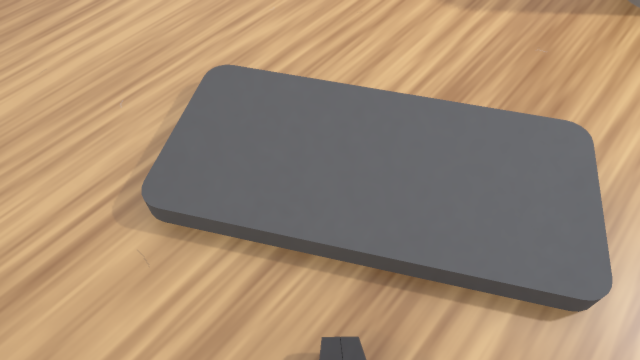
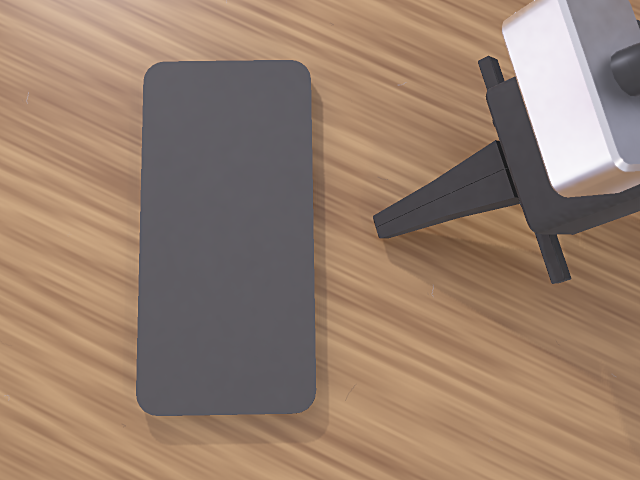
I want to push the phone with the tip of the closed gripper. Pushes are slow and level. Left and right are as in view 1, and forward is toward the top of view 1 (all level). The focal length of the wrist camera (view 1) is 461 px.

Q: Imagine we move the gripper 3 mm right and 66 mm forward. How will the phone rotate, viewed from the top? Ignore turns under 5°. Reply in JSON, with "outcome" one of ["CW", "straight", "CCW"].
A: {"outcome": "CW"}

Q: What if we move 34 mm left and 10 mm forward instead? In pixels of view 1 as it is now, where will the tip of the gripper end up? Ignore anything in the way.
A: [233, 312]
